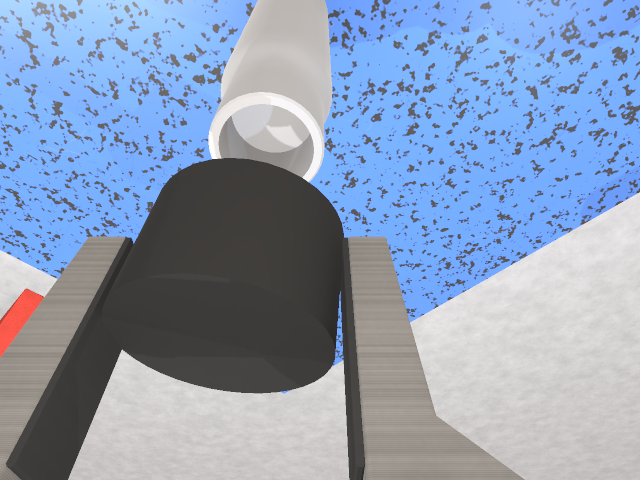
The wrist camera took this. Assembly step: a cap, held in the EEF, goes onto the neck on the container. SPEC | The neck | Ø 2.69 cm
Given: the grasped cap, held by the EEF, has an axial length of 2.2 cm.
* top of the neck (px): (266, 149)
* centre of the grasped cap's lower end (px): (251, 232)
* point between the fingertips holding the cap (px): (240, 261)
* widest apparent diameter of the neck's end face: 113 px
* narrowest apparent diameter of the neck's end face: 98 px
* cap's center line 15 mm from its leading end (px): (232, 302)
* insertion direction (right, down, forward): [0.00, -0.65, 0.76]
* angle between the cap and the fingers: 9°
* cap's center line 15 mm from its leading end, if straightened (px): (239, 294)
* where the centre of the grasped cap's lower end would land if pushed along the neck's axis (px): (266, 150)
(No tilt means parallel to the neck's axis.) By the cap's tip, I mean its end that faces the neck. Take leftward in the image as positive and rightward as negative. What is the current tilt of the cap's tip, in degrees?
-3°
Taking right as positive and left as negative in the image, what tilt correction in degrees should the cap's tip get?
-3°
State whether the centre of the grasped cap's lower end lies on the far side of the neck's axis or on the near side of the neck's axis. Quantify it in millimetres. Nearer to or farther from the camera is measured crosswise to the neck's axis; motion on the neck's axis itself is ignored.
0.3 mm to the far side
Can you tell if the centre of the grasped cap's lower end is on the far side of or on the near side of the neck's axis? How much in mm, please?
0.3 mm to the far side
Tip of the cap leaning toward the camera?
Yes
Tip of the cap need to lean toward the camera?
No
